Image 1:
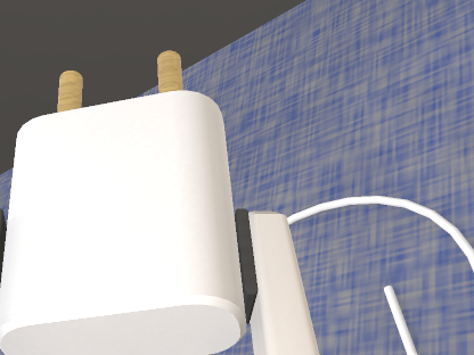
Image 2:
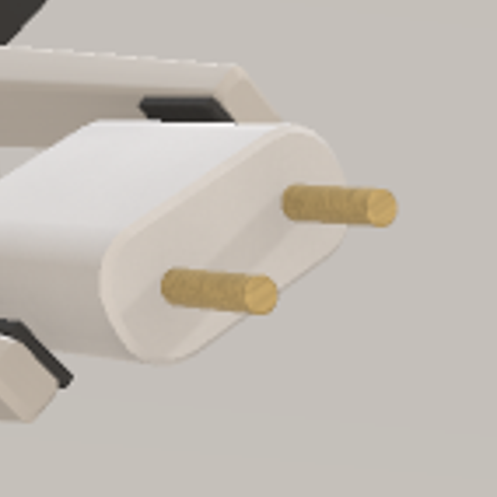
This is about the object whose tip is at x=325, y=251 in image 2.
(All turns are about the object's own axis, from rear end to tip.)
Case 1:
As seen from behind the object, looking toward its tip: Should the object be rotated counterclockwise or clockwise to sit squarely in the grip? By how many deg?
15° clockwise
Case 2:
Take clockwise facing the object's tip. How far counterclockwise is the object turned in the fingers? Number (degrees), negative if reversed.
-15
